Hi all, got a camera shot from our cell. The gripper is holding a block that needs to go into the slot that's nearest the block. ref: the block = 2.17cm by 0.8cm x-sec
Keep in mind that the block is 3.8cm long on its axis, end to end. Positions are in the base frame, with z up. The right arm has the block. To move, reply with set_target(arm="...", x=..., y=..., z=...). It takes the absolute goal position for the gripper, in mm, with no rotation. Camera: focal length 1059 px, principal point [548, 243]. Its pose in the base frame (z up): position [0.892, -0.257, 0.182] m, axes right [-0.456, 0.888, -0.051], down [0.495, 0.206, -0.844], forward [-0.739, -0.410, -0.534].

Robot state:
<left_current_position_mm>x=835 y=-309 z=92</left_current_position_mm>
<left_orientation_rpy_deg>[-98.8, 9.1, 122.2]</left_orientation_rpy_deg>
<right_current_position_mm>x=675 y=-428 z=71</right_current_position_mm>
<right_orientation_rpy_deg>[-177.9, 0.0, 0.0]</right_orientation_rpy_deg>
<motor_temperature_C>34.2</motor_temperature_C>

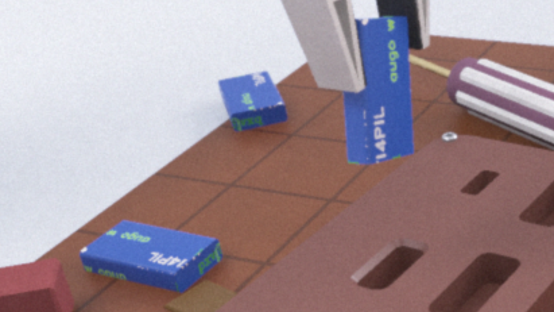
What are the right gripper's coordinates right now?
x=675 y=-428 z=71
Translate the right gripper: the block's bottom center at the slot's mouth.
set_target(arm="right", x=675, y=-431, z=35)
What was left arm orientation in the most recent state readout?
[-98.8, 9.1, 122.2]
